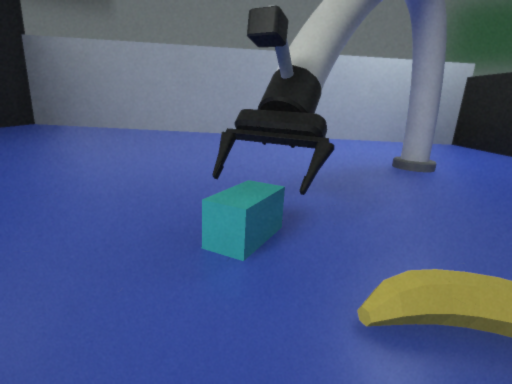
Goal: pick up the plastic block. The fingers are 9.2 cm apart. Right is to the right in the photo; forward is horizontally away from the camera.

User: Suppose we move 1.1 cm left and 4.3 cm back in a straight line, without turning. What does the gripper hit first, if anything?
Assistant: Nothing
